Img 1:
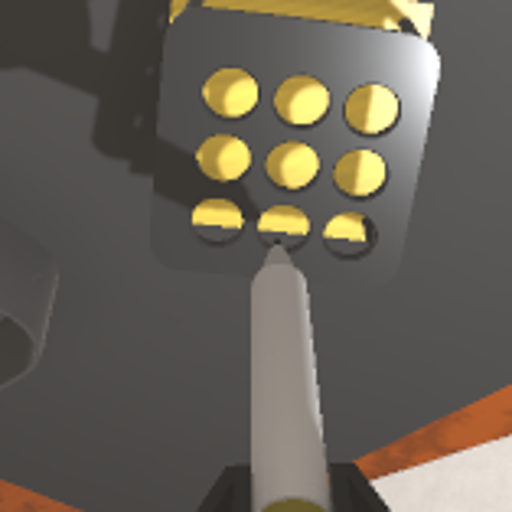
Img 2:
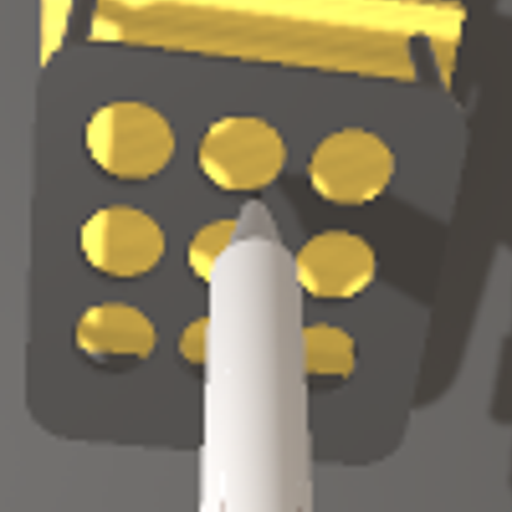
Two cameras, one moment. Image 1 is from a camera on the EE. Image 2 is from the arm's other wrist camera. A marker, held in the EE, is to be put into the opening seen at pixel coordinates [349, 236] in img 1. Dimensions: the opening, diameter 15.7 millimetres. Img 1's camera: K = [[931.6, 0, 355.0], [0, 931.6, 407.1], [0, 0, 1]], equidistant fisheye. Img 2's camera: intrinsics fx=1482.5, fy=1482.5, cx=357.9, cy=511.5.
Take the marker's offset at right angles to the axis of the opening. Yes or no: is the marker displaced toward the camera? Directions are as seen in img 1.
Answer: Yes

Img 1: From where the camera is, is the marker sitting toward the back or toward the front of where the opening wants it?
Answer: front

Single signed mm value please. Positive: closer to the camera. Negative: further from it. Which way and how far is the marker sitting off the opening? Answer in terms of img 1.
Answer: 6.0

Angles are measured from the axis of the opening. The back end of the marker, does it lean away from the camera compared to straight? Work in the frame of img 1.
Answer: No

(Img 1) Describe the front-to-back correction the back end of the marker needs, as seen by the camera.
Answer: Leaning away from the camera

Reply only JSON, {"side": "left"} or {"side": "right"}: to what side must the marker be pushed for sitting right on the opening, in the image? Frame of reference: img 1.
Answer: {"side": "right"}

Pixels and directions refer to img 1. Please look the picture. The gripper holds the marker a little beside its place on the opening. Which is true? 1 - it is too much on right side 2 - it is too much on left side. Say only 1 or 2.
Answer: 2

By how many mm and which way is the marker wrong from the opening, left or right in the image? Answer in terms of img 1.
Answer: 22.1 mm left
